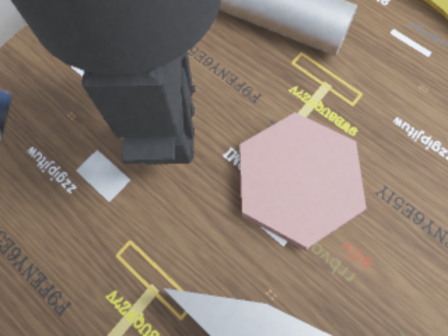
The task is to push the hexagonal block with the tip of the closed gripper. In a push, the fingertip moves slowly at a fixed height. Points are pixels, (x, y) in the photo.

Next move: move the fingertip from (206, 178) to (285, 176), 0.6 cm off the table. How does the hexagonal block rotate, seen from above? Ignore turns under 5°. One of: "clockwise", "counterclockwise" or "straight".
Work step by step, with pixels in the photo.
In the photo, it goes mostly right.
The center of mass is at (299, 178).
The push's line passes through the center of mass.
Pushing right, through the center of mass, slides it with almost no turn.
Answer: straight
